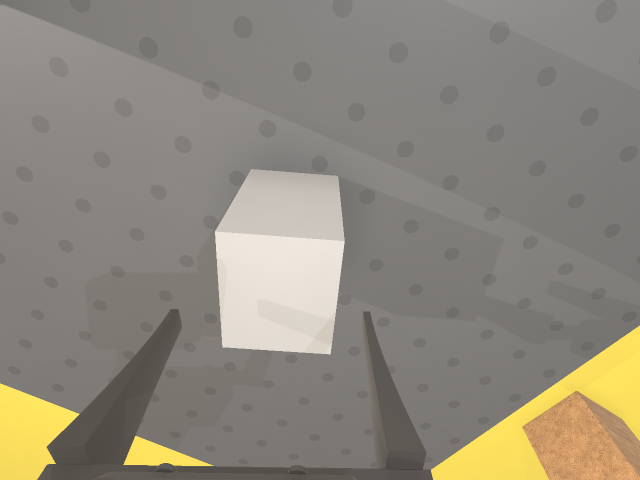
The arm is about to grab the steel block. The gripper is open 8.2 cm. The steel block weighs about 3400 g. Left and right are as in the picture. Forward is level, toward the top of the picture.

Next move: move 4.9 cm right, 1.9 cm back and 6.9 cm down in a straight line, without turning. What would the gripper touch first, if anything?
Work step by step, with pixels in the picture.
Path of the gripper's tip: (271, 318) to (363, 271)
Height above the table: 12.3 cm to 5.4 cm
After 3.3 cm, a finger hits the steel block at (234, 289).
Answer: The steel block
